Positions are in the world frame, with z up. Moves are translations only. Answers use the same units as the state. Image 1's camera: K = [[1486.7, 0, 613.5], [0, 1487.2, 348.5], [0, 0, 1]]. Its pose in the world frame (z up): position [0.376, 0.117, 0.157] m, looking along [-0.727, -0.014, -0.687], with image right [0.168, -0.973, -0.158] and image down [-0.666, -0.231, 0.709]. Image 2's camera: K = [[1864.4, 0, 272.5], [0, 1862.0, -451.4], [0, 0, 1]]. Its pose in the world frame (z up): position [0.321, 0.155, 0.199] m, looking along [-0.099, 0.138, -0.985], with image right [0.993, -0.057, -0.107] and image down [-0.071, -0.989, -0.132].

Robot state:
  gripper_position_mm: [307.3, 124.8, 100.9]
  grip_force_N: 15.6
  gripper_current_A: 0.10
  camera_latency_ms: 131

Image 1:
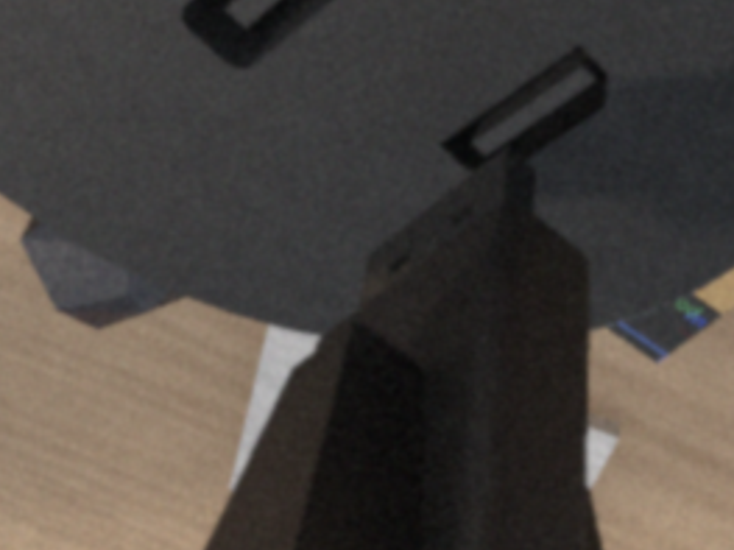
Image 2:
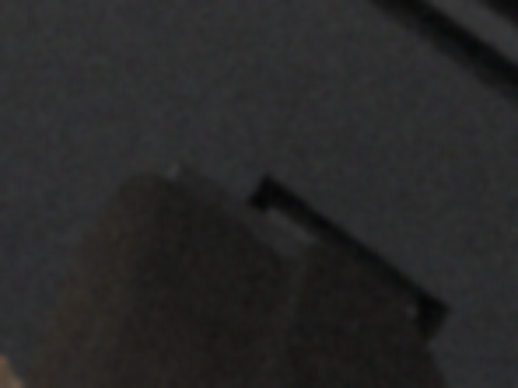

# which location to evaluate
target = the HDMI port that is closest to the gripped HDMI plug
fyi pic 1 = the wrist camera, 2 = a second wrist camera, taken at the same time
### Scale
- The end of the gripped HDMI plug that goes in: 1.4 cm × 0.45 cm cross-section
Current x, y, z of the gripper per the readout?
[307.3, 124.8, 100.9]
